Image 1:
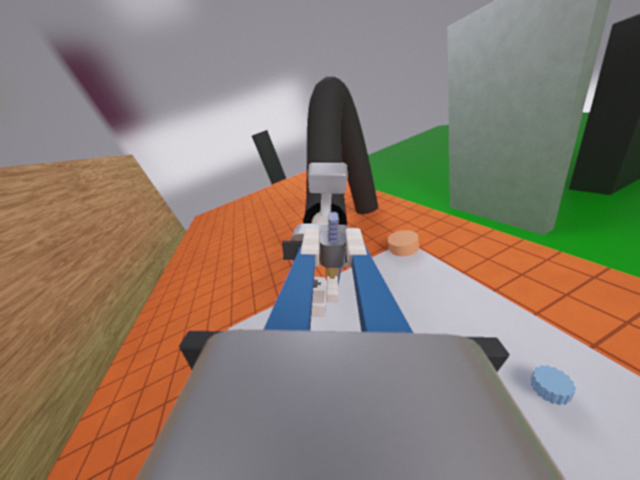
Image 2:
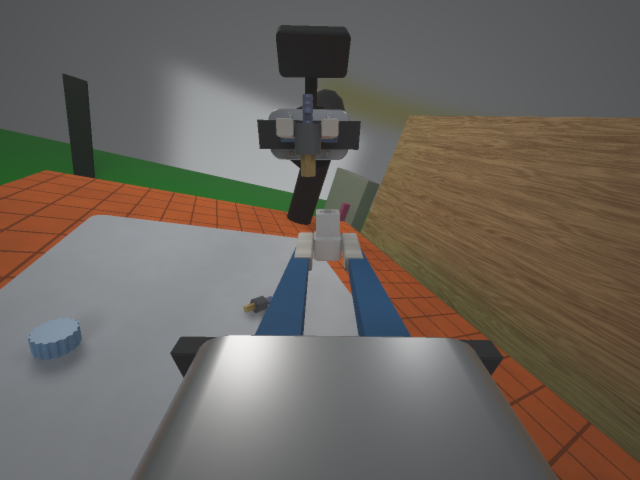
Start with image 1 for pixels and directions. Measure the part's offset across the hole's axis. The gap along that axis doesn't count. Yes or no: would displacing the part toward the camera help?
No
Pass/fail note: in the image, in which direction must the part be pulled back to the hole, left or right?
Left
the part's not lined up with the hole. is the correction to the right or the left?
to the left
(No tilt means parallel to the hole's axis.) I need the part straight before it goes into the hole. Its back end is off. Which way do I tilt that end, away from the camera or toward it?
Toward the camera.
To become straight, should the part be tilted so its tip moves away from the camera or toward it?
It should be tilted so its tip moves away from the camera.
